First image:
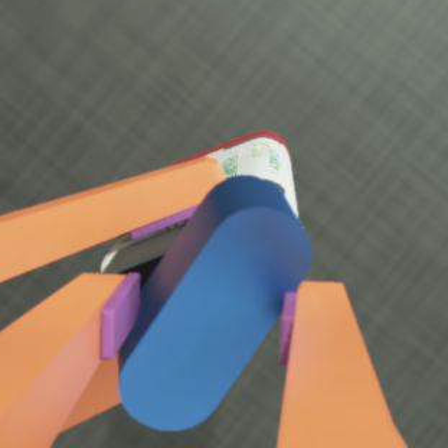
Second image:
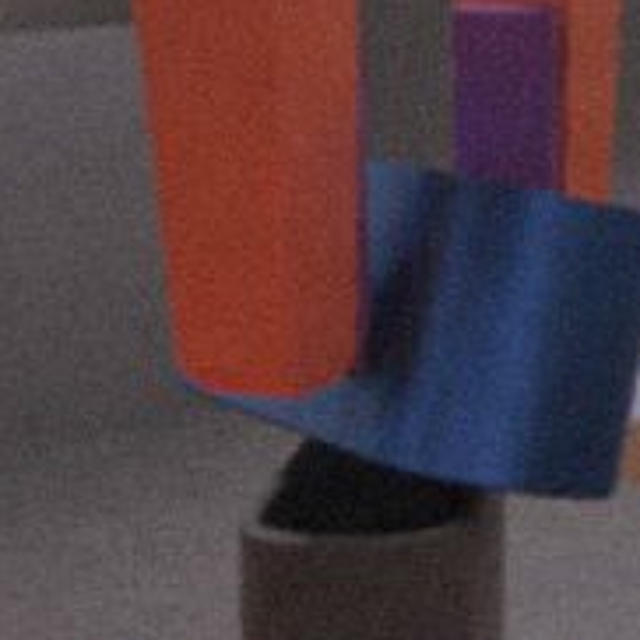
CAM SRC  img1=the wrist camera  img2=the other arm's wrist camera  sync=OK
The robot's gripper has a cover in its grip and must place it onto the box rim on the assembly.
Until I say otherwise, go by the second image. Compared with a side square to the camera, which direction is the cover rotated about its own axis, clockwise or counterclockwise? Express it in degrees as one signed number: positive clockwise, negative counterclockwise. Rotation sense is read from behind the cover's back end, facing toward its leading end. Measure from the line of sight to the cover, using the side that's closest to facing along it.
-30
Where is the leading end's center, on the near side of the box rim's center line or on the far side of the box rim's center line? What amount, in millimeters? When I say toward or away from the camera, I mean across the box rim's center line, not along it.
2.4 mm to the far side
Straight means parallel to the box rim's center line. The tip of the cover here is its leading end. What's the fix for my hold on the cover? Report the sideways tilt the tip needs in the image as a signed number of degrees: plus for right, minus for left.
11°
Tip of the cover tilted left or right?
Left
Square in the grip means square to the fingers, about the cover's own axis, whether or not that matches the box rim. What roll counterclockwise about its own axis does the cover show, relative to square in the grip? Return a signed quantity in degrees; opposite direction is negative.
-33
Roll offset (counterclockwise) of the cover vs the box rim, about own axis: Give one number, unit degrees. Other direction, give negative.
35
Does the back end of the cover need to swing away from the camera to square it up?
No
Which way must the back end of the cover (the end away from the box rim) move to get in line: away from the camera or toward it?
Toward it
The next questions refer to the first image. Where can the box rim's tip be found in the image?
(193, 279)
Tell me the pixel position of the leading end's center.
(205, 276)
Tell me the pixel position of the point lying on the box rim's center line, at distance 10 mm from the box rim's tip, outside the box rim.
(188, 296)
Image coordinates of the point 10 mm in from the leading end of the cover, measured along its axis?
(211, 301)
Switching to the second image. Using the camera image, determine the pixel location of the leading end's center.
(384, 436)
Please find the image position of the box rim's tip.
(382, 477)
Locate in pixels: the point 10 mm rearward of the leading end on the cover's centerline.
(413, 280)
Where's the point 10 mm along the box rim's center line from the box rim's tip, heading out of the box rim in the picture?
(380, 317)
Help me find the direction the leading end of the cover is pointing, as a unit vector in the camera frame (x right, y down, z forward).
[-0.19, 0.98, 0.00]
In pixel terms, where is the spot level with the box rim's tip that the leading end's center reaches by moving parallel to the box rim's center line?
(384, 469)
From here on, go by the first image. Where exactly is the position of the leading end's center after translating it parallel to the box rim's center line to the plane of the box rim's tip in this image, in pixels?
(206, 273)
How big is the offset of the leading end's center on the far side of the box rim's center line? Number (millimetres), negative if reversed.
-1.6
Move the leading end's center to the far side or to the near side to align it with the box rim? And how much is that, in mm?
1.6 mm to the far side
